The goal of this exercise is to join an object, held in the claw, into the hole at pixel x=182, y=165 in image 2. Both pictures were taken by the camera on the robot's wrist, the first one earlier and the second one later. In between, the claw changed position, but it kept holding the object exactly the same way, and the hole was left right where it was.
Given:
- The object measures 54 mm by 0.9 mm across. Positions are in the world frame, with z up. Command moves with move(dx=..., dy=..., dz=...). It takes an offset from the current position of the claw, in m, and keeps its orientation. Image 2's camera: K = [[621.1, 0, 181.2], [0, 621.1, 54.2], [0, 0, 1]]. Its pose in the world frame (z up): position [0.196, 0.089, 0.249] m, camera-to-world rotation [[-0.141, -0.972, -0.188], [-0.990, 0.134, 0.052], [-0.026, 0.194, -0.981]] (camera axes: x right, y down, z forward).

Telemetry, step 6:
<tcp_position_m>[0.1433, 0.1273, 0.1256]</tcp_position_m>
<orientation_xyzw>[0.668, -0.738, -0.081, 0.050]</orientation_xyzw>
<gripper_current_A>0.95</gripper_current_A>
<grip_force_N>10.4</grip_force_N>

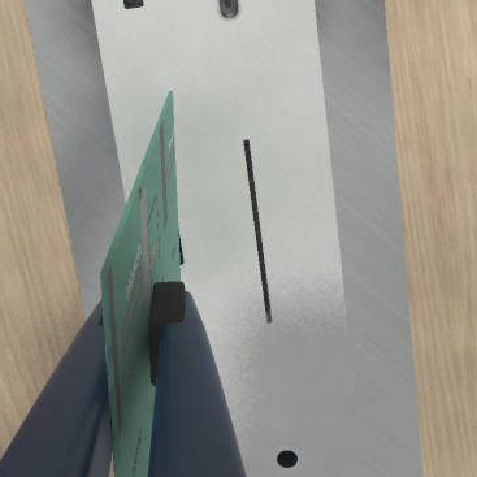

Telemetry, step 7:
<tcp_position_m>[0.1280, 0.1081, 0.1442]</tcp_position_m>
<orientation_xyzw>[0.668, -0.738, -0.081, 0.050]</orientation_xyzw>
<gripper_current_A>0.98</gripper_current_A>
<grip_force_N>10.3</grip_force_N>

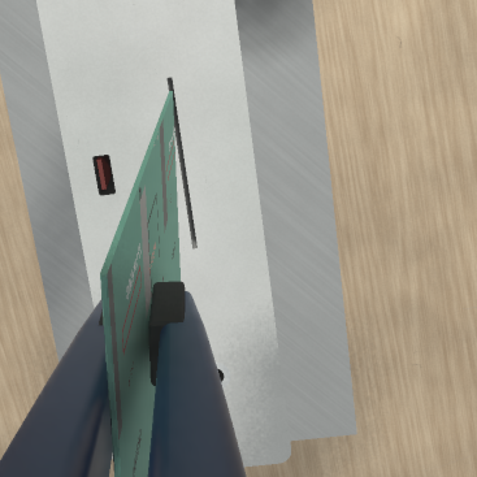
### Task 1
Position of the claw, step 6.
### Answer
[0.1433, 0.1273, 0.1256]
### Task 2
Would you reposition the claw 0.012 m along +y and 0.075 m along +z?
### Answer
move(dx=0.0000, dy=0.0120, dz=0.0750)
